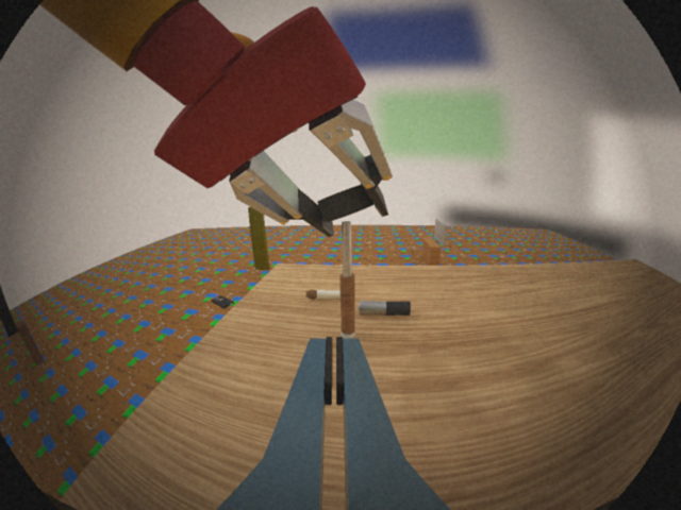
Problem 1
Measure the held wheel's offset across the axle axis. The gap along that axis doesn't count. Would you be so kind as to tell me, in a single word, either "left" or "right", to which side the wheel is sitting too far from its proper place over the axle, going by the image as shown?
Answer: right
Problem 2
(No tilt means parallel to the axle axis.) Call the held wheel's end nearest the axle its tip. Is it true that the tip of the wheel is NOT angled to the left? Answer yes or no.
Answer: yes
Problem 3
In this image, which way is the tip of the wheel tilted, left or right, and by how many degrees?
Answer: Right, 19 degrees
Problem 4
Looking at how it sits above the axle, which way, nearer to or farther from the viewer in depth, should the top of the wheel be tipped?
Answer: Toward the viewer
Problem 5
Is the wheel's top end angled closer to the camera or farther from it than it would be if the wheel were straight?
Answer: It's angled farther from the camera.
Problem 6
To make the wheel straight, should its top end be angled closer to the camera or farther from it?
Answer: It should be angled closer to the camera.
